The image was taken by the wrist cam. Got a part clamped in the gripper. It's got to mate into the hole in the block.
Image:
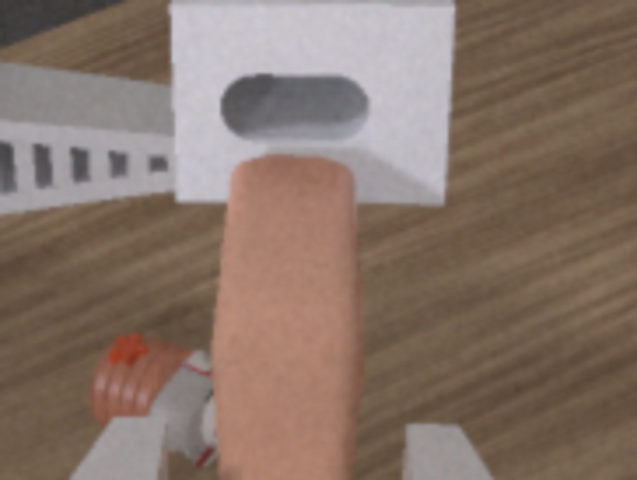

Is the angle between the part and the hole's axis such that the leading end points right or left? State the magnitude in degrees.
0°
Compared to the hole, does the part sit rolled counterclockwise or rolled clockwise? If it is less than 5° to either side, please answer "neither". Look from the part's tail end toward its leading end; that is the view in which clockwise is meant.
neither
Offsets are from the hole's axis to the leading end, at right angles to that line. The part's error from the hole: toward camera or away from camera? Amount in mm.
Away from camera, 5.6 mm.
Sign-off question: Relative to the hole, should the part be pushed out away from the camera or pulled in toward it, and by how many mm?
In toward the camera, 5.6 mm
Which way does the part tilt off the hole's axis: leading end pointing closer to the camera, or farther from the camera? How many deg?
farther, 1°
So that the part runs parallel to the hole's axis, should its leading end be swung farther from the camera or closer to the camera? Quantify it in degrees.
closer, 1°
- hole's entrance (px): (294, 108)
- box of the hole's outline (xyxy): [220, 74, 368, 142]
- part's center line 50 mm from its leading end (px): (287, 397)
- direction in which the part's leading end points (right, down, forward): [0.03, -0.61, 0.79]
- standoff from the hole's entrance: 0.0045 m
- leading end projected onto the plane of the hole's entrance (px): (293, 151)
